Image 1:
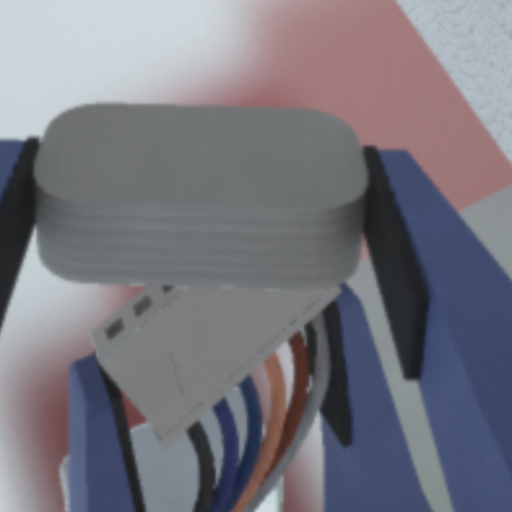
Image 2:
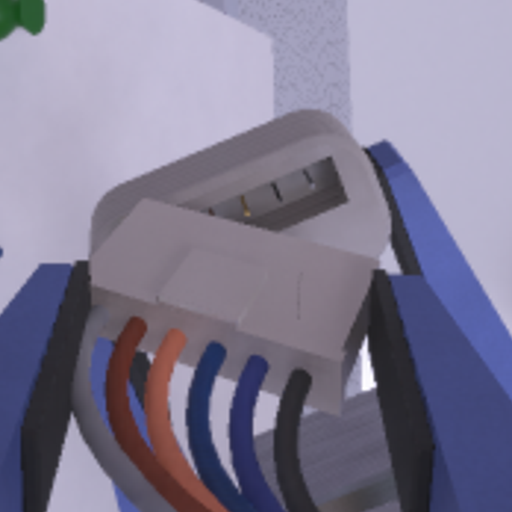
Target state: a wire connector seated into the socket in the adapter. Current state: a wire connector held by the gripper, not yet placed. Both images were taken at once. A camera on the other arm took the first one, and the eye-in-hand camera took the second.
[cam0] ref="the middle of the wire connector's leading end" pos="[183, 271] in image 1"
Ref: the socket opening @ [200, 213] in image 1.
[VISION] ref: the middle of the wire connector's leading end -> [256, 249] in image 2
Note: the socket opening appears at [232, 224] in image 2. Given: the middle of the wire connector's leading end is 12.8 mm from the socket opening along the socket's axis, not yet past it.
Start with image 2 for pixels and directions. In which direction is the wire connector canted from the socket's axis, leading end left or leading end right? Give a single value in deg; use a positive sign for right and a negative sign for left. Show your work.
Leading end at [256, 249]
20 mm back along its center line: [201, 336]
If it were straight, that would be at [279, 315]
The difference has a component of 81.3 px left
At about 7.45 px/mm, that's 81.3 / 7.45 = 10.9 mm
Its tail end leans asin(10.9 / 20) = 33° that way, so its leading end points right
=> +33
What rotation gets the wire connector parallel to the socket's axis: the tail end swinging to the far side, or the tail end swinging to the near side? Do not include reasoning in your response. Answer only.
Near side
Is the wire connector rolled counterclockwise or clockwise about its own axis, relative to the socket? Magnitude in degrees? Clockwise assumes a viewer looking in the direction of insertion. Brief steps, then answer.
Across its leading end, its midline runs from [145, 218] to [380, 282]
Matched to the socket, that would run from [155, 258] to [372, 237]
So it's rolled about 22° clockwise
=> Clockwise, 22°
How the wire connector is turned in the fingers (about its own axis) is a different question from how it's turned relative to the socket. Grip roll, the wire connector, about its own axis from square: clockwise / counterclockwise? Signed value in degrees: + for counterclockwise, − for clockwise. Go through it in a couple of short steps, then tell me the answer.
Across its leading end, its midline runs from [145, 218] to [380, 282]
Square in the fingers, that would run from [145, 214] to [380, 286]
So it's rolled about 2° counterclockwise
=> +2
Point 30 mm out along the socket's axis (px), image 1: [196, 350]
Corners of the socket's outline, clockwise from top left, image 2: [112, 247], [331, 155], [349, 201], [133, 293]
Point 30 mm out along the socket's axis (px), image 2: [259, 316]
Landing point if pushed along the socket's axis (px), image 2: [245, 215]
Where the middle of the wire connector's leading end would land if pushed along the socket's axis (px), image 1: [184, 210]
